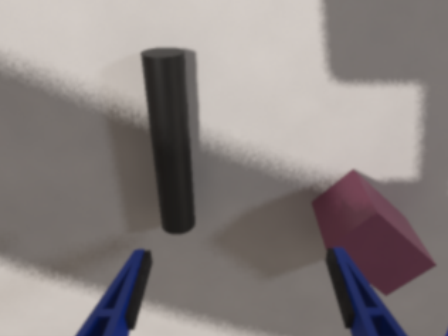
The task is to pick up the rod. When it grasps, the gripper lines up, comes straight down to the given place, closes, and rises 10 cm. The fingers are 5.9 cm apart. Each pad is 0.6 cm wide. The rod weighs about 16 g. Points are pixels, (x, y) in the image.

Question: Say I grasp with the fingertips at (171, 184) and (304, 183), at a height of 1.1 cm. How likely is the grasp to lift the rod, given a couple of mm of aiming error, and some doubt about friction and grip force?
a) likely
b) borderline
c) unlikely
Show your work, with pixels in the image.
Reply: Way in: a finger hits the rod at (169, 195).
Answer: c
